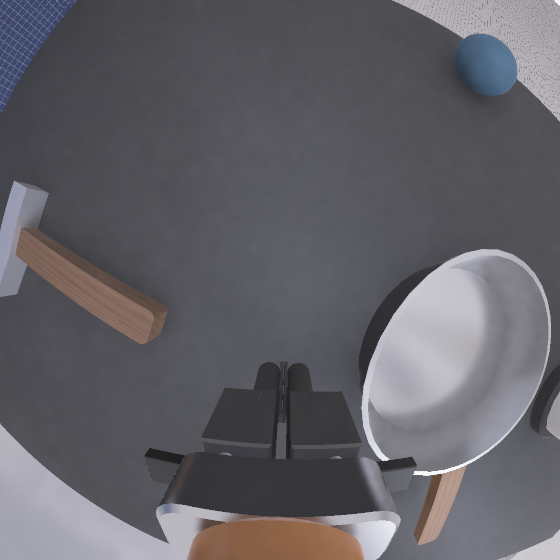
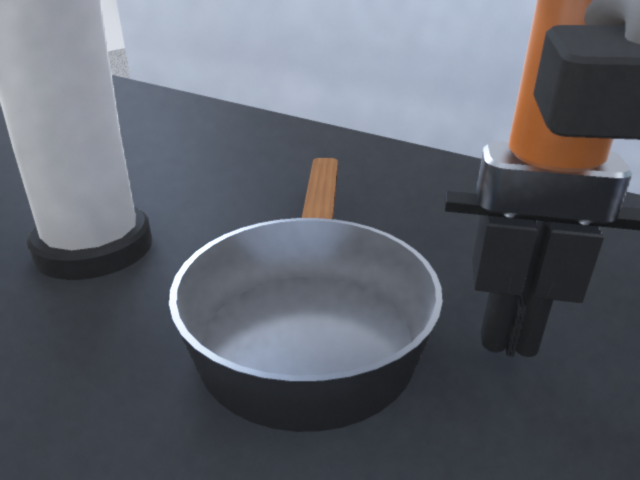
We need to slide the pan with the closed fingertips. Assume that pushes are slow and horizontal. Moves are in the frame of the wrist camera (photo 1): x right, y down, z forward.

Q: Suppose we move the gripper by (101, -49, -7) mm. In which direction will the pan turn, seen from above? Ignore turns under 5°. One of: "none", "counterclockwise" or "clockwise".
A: clockwise

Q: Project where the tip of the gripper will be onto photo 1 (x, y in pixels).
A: (439, 298)

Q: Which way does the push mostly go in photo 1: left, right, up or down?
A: right

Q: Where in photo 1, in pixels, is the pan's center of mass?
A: (452, 372)

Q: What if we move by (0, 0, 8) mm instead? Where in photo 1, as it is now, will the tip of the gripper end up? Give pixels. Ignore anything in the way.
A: (283, 373)

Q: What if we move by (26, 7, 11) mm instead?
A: (321, 381)

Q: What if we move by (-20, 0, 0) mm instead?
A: (251, 376)
